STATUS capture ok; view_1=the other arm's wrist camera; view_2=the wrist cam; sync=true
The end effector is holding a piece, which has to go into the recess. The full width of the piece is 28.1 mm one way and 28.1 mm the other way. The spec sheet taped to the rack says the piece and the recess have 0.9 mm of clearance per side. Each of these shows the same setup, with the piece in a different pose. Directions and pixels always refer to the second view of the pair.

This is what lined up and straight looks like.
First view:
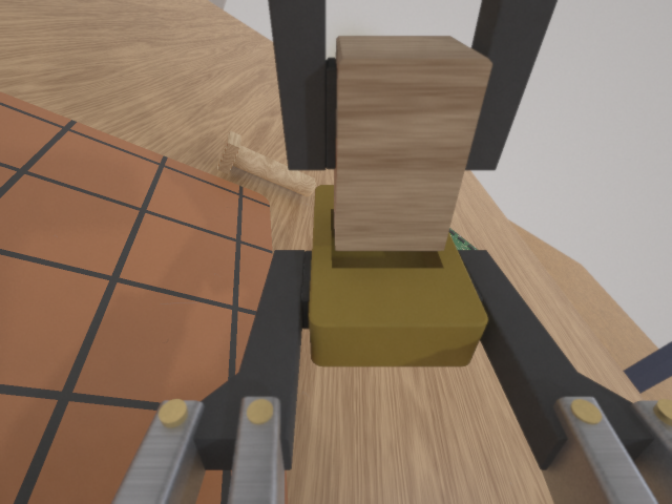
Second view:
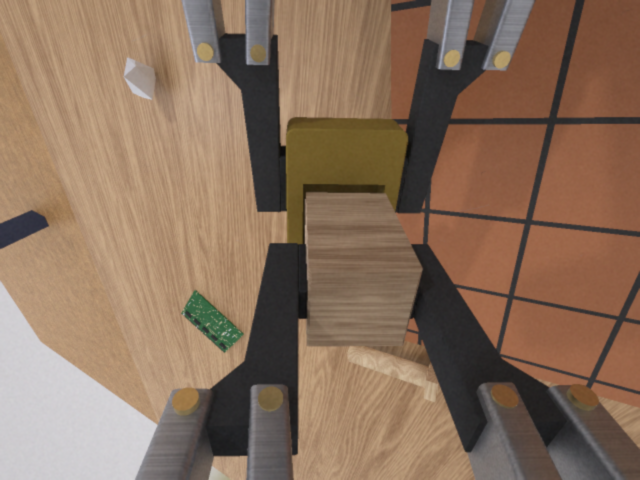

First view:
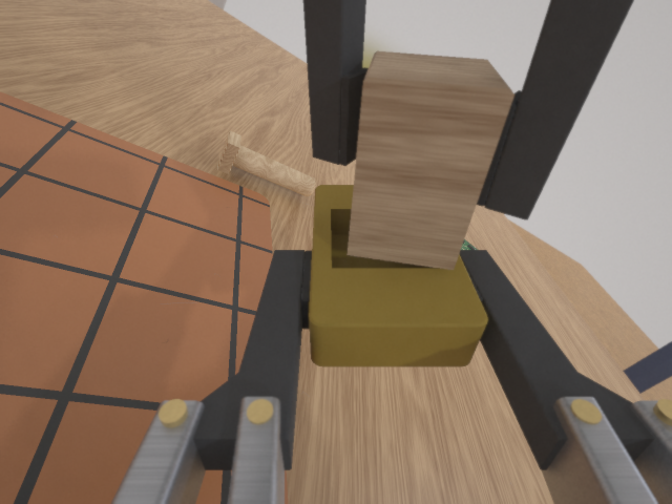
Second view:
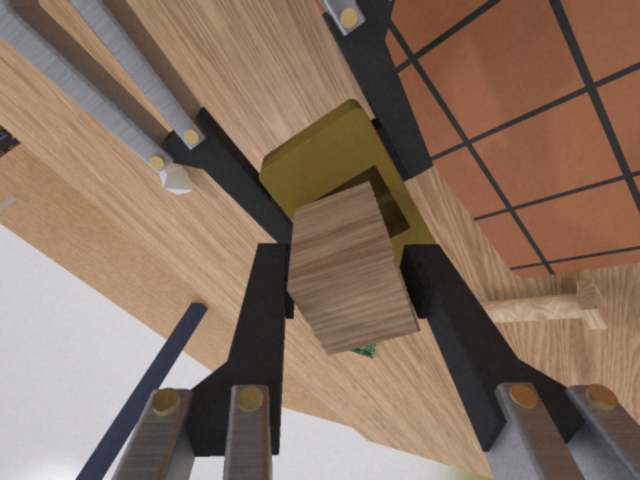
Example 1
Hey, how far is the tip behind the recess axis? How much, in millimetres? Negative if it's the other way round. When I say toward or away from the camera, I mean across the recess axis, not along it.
1.4
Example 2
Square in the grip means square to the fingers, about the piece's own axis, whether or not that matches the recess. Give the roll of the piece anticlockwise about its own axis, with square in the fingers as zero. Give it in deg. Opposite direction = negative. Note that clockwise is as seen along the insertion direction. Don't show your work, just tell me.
24
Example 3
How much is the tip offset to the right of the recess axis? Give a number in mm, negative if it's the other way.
-5.3
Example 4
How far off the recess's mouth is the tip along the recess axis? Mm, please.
0.6 mm

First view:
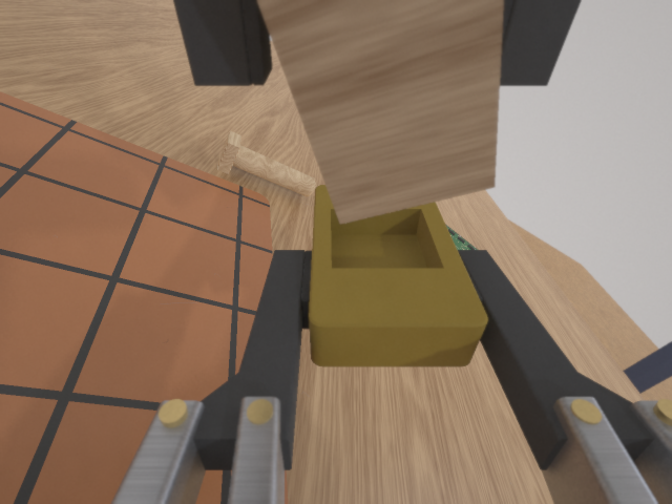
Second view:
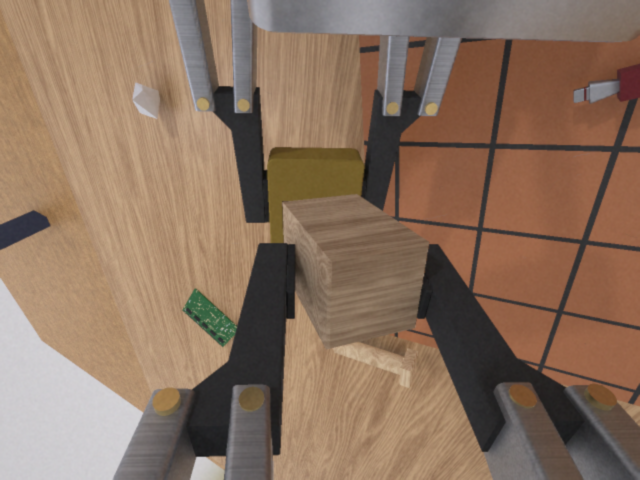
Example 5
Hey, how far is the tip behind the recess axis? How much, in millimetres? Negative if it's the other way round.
-16.4
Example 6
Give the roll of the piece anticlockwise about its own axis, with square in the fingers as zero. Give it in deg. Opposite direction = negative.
1
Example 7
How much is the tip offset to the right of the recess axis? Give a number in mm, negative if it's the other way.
2.1
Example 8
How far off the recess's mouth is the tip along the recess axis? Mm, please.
29.9 mm

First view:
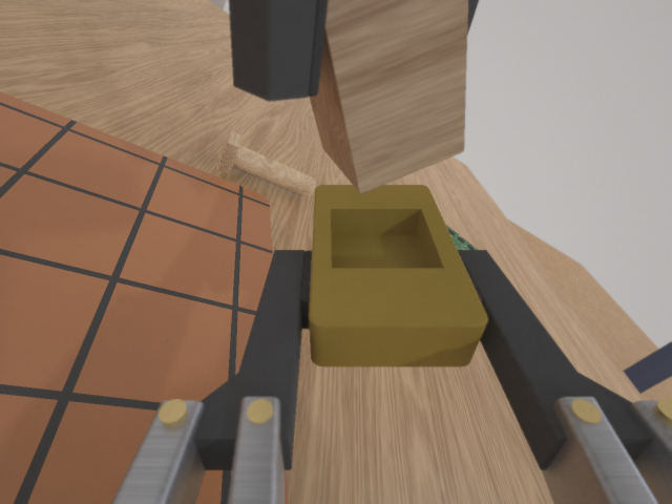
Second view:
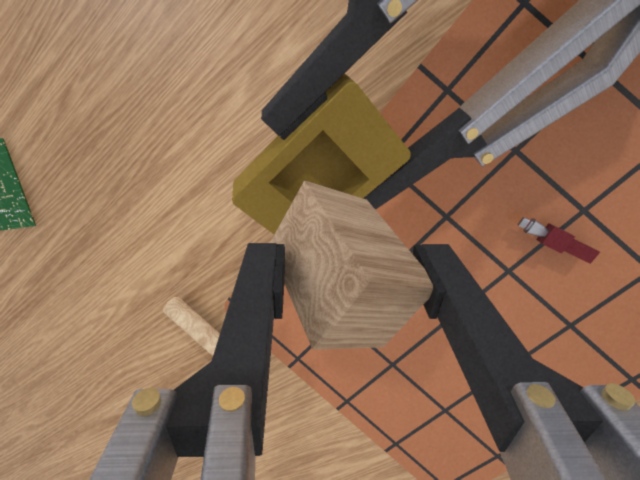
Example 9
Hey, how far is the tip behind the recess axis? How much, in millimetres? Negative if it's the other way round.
2.6
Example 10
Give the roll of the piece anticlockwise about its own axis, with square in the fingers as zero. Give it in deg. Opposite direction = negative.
-28
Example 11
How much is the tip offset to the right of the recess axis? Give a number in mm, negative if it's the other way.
-5.9
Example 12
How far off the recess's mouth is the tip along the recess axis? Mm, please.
23.2 mm
